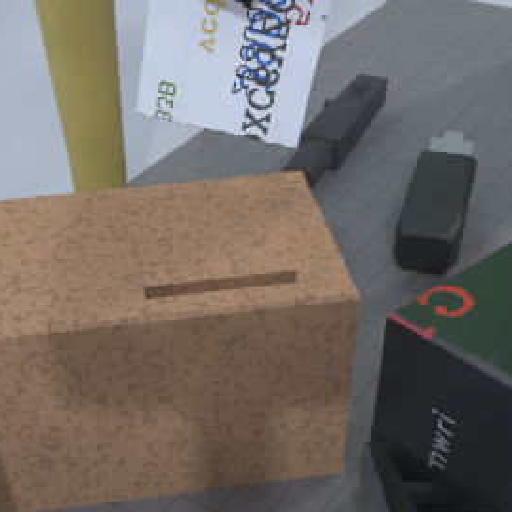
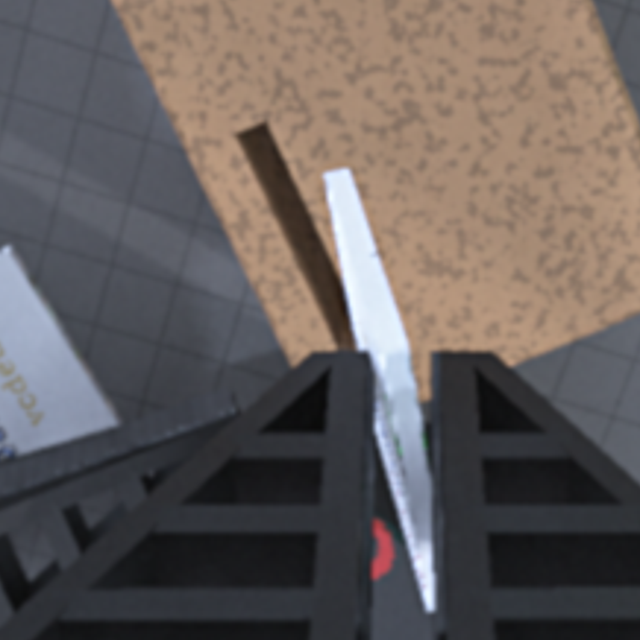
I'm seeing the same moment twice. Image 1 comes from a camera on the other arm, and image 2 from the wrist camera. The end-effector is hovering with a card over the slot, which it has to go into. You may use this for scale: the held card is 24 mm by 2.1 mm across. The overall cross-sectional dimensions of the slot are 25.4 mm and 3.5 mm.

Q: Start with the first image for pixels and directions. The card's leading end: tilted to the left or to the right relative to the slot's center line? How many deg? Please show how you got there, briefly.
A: Leading end at (217, 129)
10 mm back along its center line: (229, 57)
If it were straight, that would be at (214, 58)
The difference has a component of 15.1 px to the right
At about 7.15 px/mm, that's 15.1 / 7.15 = 2.1 mm
Its rear end leans asin(2.1 / 10) = 12° that way, so its leading end points to the left
Answer: 12° left
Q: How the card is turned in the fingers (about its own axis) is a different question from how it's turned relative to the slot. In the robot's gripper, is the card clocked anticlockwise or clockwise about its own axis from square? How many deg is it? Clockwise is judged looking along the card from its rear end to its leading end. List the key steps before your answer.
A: Across its leading end, its midline runs from (137, 111) to (296, 146)
Square in the fingers, that would run from (140, 108) to (295, 150)
So it's rolled about 9° anticlockwise
Answer: 9° anticlockwise
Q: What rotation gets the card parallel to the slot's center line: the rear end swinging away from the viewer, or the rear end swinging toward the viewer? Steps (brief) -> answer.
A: If it were straight, the card would be seen about 66° from end-on
It's seen about 73° from end-on
Its rear end leans 73 - 66 = 7° away from the viewer, so its leading end points toward the viewer
Answer: toward
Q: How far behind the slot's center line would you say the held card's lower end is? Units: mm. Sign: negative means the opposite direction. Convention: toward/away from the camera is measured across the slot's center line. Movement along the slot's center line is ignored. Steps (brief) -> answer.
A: The first image: leading end at (217, 129), slot at (222, 284)
The second image: leading end at (358, 290), slot at (304, 240)
Let g be the gap along the axis, d the offset away from the first image's camera, and s the offset to the right in the first image
s ≈ 0.0 mm
In the first image it looks 22.4 mm out along the axis: 0.83 g + 0.56 d = 22.4
In the second image it looks 5.6 mm across the axis (right is positive): 0.89 d + 0.47 s = 5.6
Solving: g = 22.7 mm, d = 6.3 mm
Answer: +6.3
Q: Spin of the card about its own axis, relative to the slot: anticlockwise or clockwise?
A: clockwise
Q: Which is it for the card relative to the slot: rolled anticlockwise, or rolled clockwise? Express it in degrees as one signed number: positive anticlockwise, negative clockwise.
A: -14
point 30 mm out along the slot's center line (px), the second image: (285, 335)
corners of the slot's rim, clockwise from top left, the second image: (234, 133), (266, 120), (370, 341), (340, 354)
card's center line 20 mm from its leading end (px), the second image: (393, 404)
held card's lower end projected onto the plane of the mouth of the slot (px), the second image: (364, 224)
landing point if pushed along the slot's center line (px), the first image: (221, 262)
